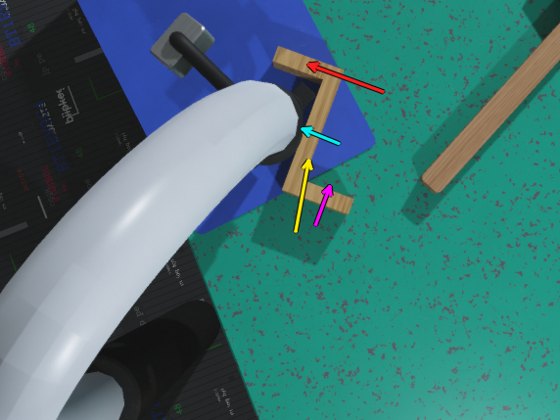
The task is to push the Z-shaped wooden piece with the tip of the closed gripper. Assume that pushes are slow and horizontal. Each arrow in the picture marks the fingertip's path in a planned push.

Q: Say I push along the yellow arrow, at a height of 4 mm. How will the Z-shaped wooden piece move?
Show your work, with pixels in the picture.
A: The push goes from (295, 231) to (308, 160).
In the picture, it goes mostly up.
The center of mass is at (312, 131).
The push's line passes through the center of mass.
Pushing up, through the center of mass, slides it with almost no turn.
Answer: It slides along with almost no turn.
